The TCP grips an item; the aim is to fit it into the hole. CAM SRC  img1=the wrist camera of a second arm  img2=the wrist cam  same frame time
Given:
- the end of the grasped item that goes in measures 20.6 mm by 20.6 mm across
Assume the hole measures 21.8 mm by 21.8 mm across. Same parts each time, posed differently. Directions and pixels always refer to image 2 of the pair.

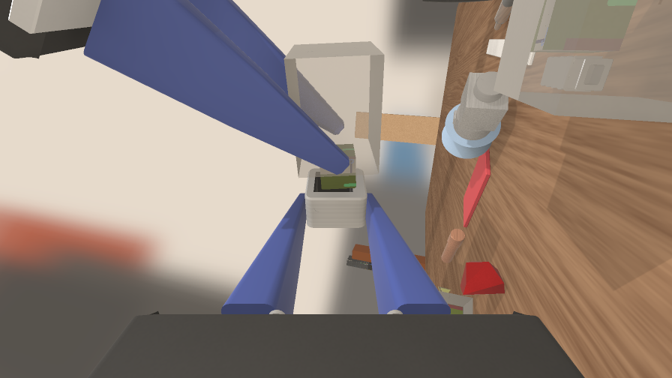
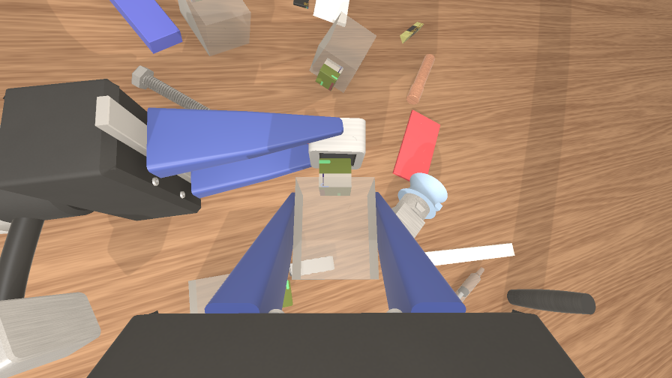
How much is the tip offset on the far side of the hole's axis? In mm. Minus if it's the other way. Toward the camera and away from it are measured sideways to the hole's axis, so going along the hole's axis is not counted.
3.0
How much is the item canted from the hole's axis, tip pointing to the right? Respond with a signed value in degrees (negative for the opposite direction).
-1
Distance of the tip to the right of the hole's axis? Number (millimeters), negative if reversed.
-1.4
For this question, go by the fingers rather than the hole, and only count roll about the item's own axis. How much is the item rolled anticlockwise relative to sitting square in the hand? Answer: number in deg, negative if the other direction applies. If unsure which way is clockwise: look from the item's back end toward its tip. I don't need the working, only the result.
0
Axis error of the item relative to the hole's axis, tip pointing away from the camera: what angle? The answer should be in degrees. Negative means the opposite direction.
2
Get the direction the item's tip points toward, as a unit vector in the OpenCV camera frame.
[0.00, -0.96, 0.28]

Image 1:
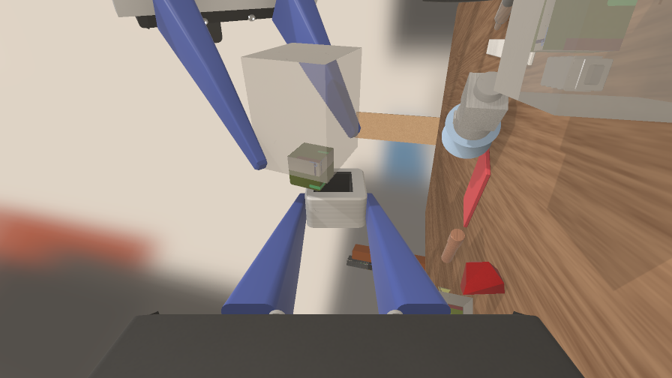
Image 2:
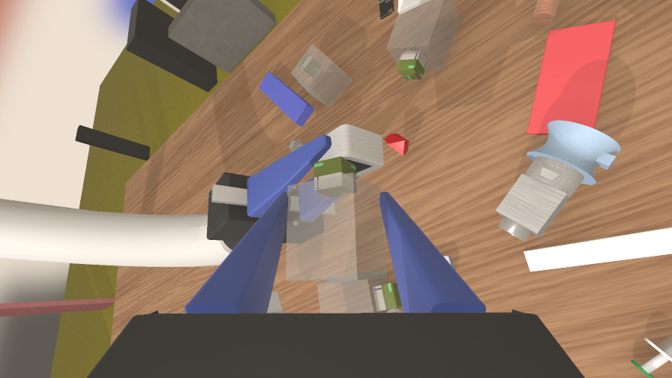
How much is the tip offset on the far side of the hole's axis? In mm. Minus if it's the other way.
-9.5
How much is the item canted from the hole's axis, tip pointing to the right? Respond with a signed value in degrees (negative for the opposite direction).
0
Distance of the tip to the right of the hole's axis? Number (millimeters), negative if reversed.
-9.4
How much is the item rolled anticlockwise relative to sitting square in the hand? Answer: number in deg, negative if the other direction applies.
30
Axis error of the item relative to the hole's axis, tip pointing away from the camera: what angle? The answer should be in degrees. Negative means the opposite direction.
0
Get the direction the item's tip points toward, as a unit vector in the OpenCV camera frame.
[-0.02, -0.96, 0.27]

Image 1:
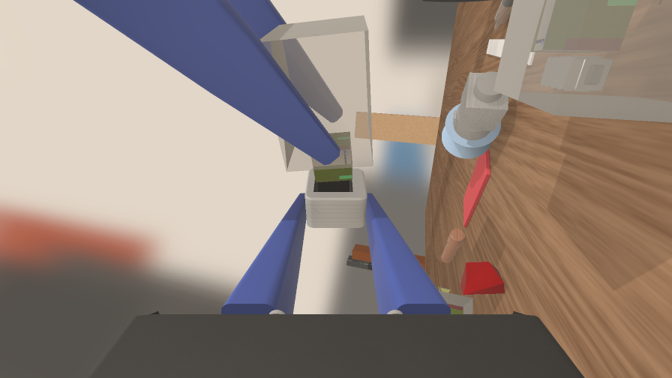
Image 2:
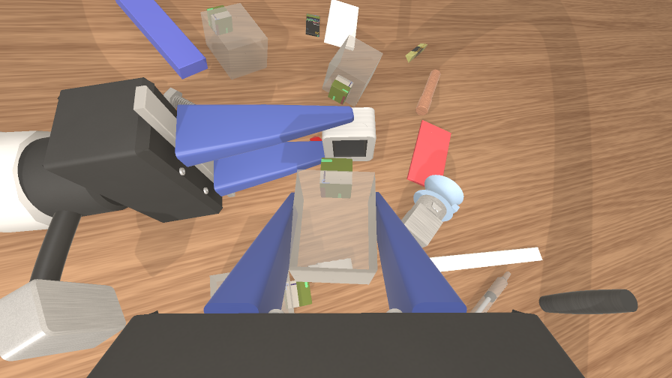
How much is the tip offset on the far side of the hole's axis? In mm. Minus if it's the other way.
1.1
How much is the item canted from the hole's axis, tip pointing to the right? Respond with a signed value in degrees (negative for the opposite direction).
2
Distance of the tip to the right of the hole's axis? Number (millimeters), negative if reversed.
-9.2
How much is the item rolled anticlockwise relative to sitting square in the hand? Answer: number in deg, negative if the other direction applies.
0
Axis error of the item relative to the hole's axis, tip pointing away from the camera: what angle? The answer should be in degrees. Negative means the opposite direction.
6
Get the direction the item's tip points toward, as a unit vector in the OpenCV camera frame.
[0.04, -0.89, 0.46]

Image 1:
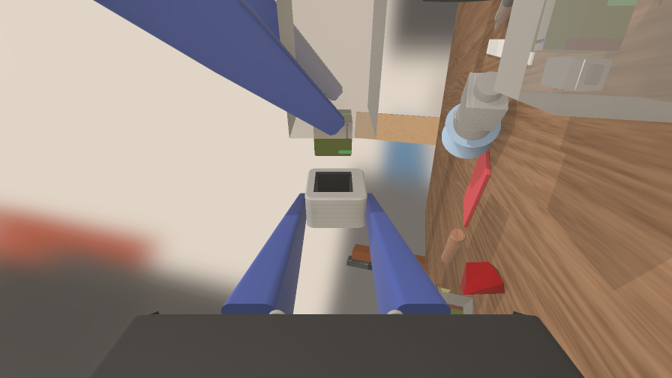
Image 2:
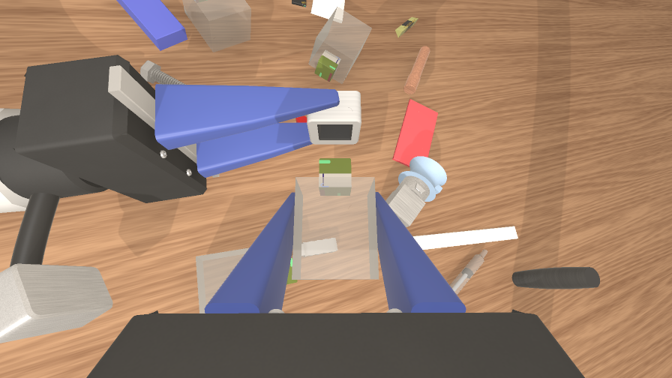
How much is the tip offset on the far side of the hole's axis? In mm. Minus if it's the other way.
0.0
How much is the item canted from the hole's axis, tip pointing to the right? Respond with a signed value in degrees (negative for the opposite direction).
0
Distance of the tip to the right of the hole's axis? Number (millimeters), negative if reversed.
0.0
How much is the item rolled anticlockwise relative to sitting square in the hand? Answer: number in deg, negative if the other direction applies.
0
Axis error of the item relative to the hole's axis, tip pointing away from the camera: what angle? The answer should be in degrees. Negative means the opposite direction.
0
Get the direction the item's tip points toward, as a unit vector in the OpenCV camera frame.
[0.00, -0.96, 0.28]
